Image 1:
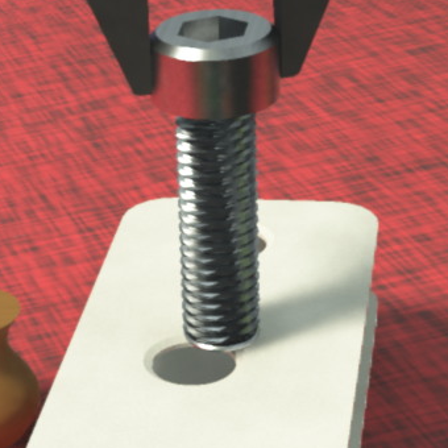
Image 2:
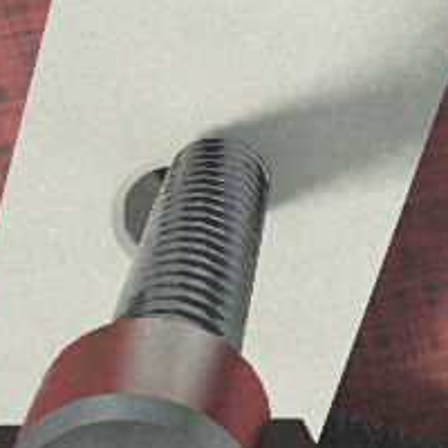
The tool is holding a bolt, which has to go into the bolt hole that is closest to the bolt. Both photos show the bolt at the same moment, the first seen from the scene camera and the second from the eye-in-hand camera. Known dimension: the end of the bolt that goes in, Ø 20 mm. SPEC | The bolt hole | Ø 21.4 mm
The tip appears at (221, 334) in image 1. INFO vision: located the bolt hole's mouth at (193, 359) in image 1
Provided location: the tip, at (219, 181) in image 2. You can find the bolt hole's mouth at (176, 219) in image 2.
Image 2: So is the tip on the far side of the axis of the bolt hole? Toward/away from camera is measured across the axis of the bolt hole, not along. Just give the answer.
No
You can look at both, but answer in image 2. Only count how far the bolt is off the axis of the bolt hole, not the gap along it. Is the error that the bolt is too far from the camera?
No
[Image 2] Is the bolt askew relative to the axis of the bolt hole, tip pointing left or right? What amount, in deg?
1 deg left
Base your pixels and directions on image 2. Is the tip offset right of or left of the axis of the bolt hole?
Right
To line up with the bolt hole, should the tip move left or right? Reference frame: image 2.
Left
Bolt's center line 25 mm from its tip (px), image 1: (219, 247)
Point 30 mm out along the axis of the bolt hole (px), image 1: (188, 253)
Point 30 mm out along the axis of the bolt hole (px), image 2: (145, 310)
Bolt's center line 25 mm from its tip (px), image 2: (199, 251)
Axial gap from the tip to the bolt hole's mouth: 1.2 mm
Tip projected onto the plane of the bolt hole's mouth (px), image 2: (219, 178)
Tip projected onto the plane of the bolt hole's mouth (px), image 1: (221, 338)
